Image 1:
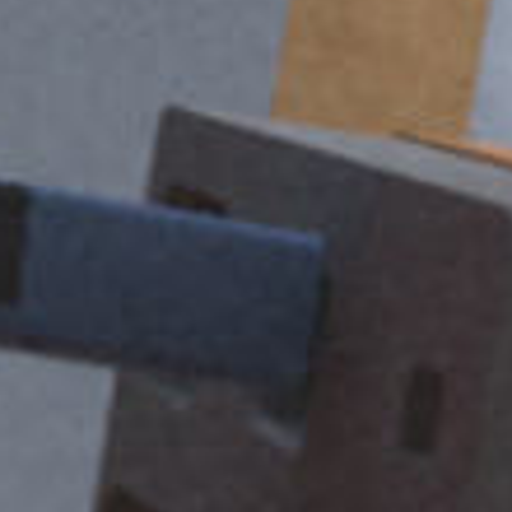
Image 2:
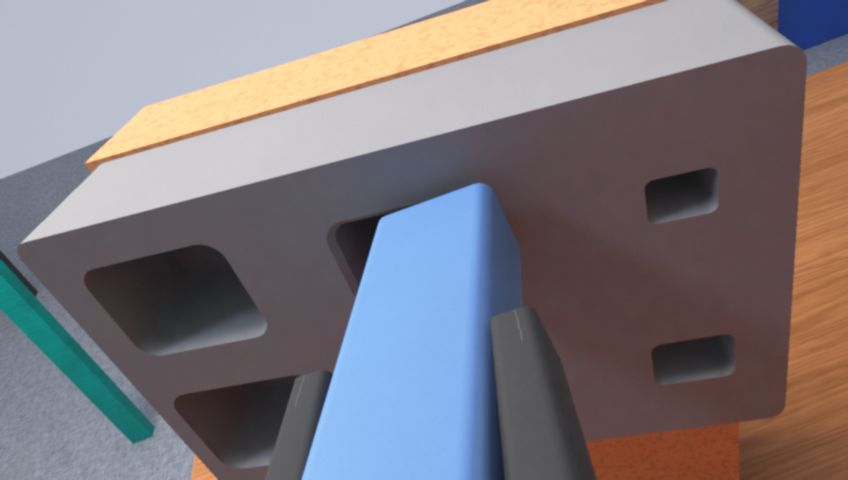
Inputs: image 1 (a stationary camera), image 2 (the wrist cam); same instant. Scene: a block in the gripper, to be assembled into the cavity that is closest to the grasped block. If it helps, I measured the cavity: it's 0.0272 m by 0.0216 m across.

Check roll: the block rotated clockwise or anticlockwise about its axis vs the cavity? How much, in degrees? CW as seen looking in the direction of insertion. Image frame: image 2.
8 degrees anticlockwise

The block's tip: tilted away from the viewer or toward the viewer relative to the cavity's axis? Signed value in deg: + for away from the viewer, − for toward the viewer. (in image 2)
1

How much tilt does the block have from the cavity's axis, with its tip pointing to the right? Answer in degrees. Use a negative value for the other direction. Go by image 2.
2

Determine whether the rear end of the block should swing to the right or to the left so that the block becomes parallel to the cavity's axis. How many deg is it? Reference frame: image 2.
2 degrees right

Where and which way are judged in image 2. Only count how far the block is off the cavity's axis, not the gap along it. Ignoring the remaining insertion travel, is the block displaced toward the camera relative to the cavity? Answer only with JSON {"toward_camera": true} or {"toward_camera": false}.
{"toward_camera": true}

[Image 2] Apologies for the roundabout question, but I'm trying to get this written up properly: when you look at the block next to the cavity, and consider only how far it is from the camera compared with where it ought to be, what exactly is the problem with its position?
It's too close to the camera

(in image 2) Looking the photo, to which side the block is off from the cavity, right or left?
Right

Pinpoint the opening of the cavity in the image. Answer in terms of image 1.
[286, 347]

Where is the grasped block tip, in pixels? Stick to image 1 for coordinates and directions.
[288, 316]

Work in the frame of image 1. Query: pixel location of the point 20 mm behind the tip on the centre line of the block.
[132, 289]

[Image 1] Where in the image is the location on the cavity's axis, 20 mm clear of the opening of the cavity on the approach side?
[135, 327]

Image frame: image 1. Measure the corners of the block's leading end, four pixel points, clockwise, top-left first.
[275, 244], [328, 236], [301, 393], [249, 393]

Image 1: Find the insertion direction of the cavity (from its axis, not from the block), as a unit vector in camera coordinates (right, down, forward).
[0.88, 0.15, 0.44]

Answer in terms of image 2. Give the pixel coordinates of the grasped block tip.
[448, 237]

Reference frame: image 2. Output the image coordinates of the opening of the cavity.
[403, 256]

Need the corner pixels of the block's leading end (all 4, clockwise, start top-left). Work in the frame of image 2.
[373, 219], [487, 178], [523, 255], [415, 289]

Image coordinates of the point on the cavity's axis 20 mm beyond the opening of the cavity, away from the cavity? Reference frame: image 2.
[394, 319]

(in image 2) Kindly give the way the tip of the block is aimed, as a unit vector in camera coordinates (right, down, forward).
[0.10, -0.57, 0.81]

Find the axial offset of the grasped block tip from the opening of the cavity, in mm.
4.0

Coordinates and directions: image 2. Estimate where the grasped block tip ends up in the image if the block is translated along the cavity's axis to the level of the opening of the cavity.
[449, 226]

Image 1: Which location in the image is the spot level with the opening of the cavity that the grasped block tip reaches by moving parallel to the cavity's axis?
[318, 320]

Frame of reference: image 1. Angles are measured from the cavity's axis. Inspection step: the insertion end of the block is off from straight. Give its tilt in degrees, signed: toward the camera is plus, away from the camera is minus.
2°

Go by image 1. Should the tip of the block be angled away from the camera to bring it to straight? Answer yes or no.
yes
